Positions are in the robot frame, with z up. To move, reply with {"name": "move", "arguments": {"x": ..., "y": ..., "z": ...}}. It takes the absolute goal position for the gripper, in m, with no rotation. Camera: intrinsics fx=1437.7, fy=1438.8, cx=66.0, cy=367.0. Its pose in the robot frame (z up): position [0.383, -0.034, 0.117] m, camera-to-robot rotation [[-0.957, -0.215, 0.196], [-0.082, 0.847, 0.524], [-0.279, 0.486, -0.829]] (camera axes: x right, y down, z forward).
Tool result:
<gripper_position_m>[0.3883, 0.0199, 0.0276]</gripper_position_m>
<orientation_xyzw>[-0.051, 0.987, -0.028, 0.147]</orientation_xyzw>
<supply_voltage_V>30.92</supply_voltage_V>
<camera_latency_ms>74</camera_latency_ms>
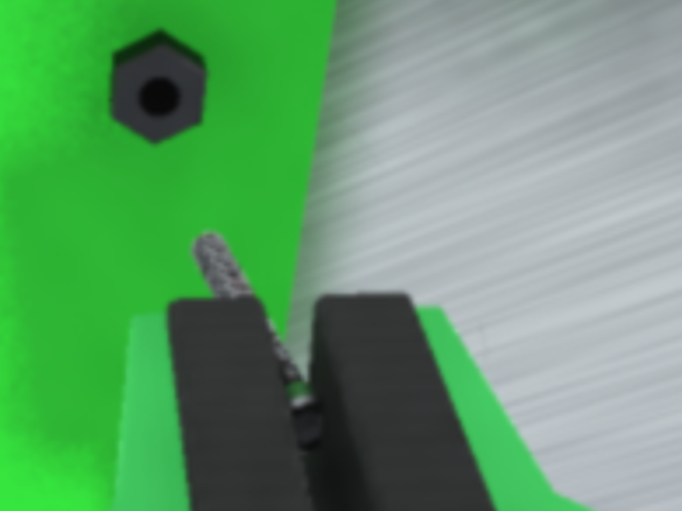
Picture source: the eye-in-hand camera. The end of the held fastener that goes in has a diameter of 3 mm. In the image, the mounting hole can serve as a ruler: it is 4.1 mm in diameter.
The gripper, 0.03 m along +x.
{"name": "move", "arguments": {"x": 0.4183, "y": 0.0199, "z": 0.0276}}
